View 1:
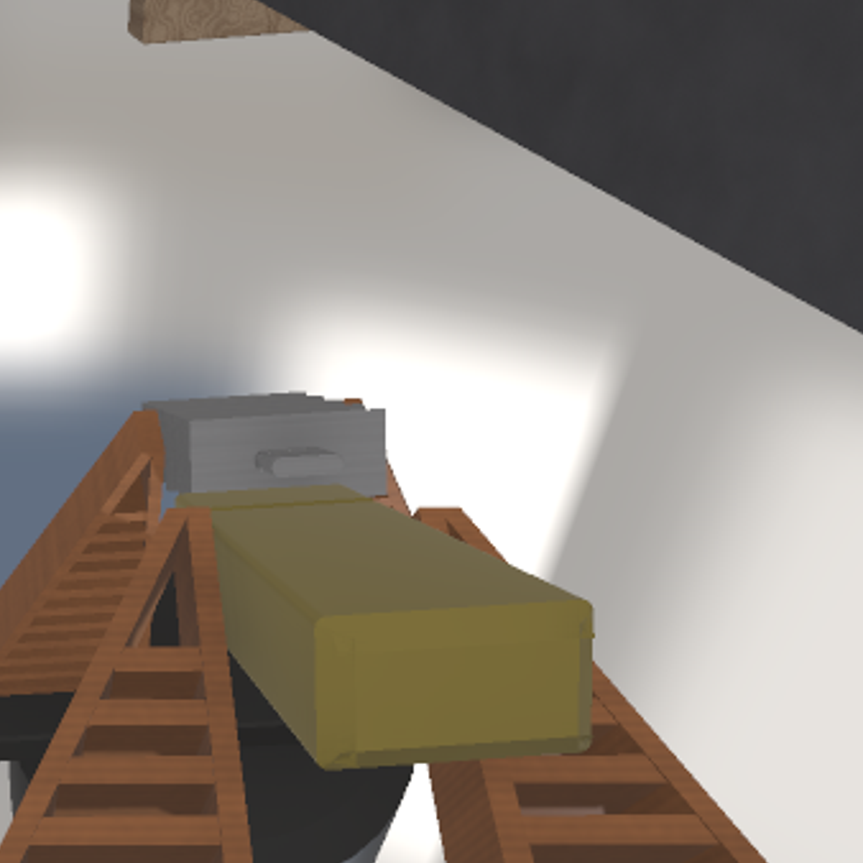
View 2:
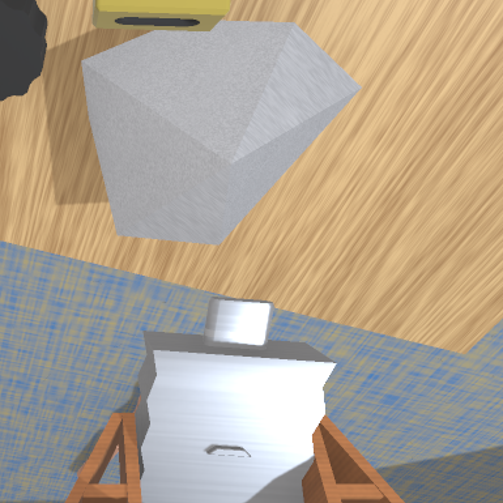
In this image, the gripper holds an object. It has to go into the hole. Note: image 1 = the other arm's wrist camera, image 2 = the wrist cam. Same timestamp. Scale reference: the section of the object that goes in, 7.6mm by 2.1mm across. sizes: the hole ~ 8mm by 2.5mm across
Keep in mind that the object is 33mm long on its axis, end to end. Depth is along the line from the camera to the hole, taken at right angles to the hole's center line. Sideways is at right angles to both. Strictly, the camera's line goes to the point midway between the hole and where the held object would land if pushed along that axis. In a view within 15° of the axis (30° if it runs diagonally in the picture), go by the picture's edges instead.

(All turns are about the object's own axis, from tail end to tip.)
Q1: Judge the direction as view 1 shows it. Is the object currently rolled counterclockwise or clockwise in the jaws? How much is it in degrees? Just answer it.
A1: 0 degrees
